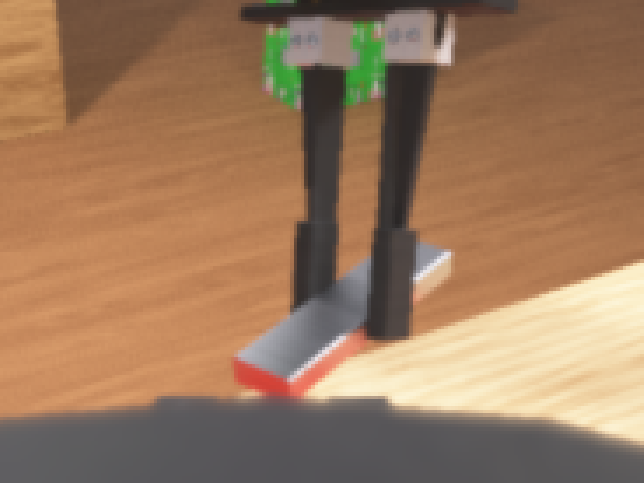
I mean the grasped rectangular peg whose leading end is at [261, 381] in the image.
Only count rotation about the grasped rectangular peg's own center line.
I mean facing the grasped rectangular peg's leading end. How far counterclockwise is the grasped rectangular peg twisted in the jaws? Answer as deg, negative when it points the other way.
-13
